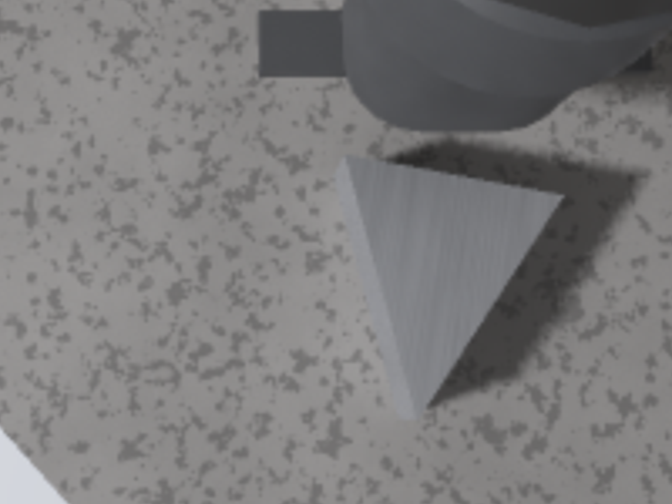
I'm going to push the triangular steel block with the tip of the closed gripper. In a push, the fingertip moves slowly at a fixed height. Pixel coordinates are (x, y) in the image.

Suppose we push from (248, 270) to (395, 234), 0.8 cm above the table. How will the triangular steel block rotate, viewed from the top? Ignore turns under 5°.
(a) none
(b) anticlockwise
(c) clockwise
c

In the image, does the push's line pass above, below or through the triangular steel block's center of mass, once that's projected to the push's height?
Above it

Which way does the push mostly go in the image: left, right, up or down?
right
